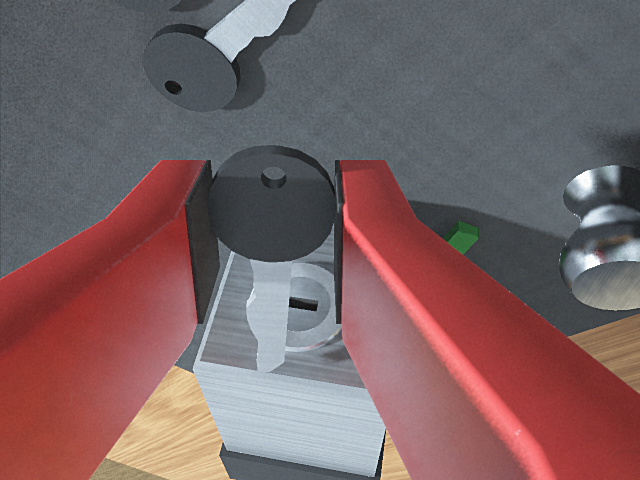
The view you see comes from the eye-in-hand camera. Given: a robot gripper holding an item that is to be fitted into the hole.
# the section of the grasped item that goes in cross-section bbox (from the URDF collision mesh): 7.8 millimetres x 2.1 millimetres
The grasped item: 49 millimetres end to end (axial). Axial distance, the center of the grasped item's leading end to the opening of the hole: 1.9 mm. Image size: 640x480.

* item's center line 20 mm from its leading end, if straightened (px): (254, 319)
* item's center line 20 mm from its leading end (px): (267, 291)

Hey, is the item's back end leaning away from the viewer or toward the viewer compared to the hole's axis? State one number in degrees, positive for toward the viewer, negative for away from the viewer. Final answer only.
-17.4

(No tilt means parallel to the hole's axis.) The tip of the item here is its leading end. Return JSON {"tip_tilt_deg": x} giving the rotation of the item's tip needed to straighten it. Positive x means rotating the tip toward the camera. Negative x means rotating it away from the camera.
{"tip_tilt_deg": -17.4}

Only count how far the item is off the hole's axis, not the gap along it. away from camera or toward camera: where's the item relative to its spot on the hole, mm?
toward camera, 15 mm
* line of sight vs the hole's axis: 30.6°
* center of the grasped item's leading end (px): (263, 367)

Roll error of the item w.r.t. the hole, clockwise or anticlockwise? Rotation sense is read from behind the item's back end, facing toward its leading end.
anticlockwise

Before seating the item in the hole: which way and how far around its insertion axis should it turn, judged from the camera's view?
clockwise 10.7°

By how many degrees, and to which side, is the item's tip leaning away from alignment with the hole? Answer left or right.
8.2 degrees, left
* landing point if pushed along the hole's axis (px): (264, 371)
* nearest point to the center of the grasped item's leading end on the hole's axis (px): (298, 298)
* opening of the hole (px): (298, 303)
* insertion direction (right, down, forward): [0.01, 0.60, 0.80]
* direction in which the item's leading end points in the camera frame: [-0.09, 0.81, 0.57]
